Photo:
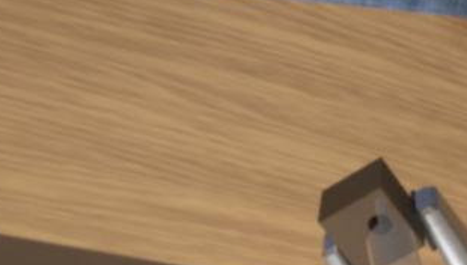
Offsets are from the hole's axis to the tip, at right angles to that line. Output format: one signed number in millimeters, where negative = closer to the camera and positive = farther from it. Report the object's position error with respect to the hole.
-11.4
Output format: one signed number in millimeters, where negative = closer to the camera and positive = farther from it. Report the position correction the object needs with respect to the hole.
11.4
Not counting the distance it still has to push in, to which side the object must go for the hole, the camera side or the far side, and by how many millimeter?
To the far side, 11.4 mm.
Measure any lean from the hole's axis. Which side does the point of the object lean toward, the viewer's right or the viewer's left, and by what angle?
The viewer's left, 7.5°
